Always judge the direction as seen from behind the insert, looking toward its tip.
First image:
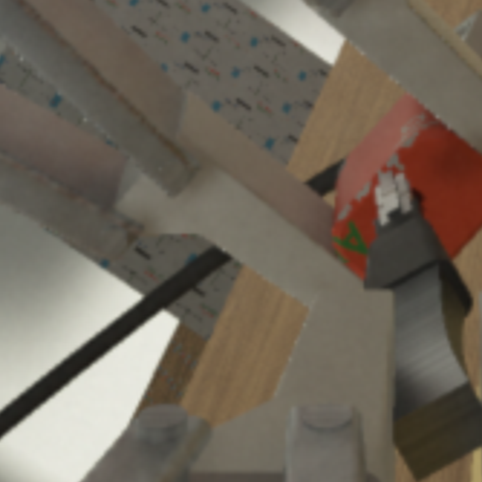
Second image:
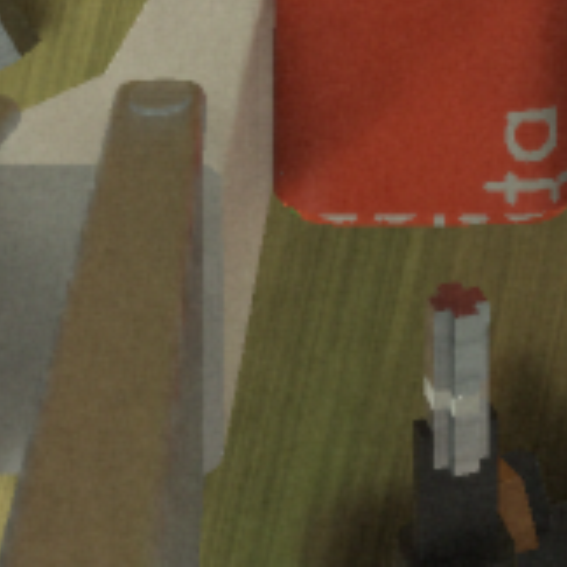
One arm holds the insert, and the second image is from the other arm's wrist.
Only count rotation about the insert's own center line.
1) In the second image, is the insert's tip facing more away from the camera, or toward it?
Toward
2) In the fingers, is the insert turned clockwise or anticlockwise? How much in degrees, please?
Anticlockwise, 27.2°
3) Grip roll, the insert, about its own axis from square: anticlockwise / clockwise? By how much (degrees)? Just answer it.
Anticlockwise, 27.2°
